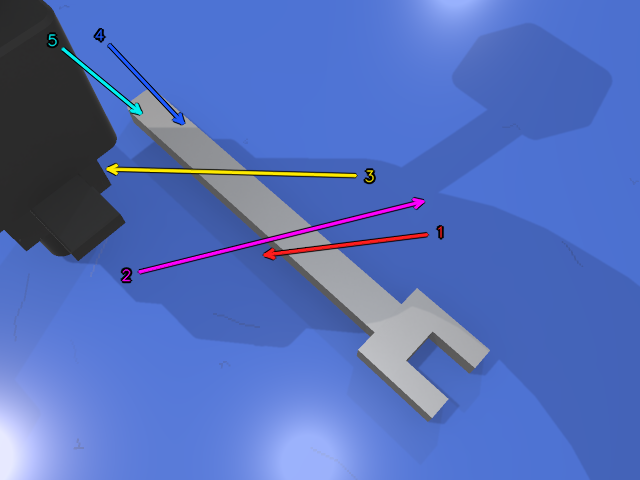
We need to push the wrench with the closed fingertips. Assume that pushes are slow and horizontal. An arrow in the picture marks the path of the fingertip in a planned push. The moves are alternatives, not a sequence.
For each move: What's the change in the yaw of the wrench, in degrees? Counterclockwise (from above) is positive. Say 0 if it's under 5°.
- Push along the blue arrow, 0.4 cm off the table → 0
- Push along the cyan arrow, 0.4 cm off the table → 0
